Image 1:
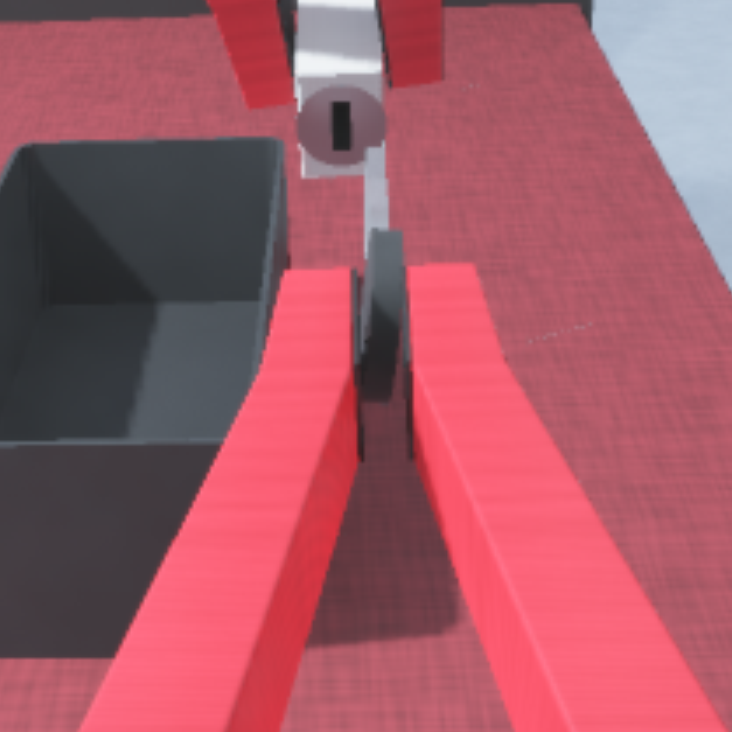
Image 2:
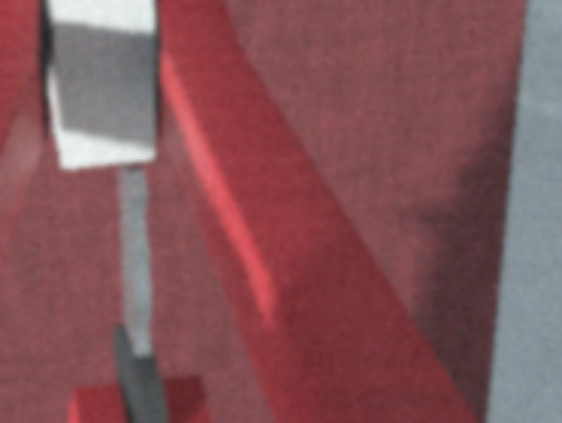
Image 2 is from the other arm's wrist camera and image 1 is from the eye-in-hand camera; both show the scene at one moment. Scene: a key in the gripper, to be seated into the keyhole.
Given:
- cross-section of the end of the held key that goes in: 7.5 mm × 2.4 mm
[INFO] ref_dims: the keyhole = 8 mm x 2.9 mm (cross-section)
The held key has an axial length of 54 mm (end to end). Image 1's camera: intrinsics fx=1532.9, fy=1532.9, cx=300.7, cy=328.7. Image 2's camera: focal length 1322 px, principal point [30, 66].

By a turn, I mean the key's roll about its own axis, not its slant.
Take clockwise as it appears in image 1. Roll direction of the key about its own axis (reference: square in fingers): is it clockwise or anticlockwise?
Clockwise
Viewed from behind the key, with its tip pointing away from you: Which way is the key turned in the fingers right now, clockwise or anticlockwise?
Clockwise
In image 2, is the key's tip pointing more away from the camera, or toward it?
Toward
